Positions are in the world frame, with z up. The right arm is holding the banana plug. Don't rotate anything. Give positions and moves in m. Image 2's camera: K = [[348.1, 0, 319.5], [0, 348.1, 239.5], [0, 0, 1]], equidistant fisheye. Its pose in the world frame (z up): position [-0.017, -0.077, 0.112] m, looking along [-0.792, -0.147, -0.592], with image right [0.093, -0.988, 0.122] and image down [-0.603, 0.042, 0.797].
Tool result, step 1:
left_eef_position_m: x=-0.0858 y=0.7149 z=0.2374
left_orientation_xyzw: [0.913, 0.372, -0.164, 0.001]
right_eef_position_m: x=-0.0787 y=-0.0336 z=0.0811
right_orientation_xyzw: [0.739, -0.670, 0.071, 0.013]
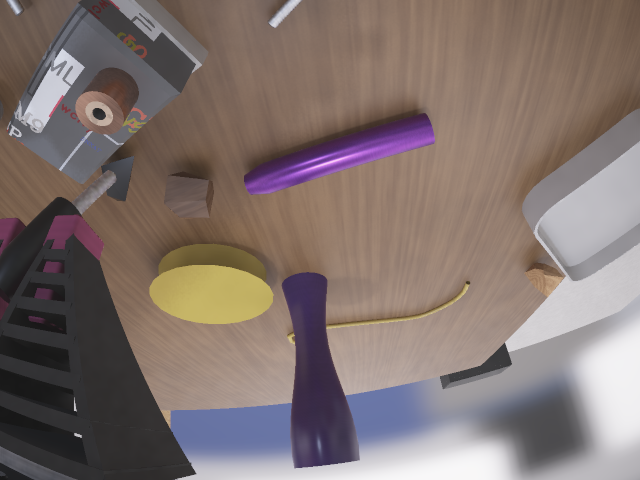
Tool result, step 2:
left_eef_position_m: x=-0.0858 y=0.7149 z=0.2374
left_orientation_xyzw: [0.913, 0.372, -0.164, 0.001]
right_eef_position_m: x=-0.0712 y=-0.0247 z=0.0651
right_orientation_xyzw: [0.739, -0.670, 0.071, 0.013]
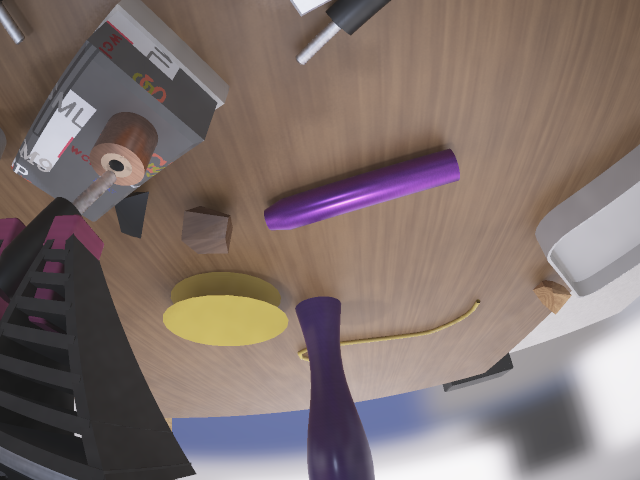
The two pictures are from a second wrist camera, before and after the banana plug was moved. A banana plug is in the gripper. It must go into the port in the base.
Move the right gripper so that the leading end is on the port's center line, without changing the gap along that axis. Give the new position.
x=-0.0694 y=-0.0260 z=0.0654
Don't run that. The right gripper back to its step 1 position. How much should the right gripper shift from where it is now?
x=-0.0075 y=-0.0089 z=0.0160
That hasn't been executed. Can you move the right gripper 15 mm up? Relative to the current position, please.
x=0.0000 y=0.0000 z=0.0150
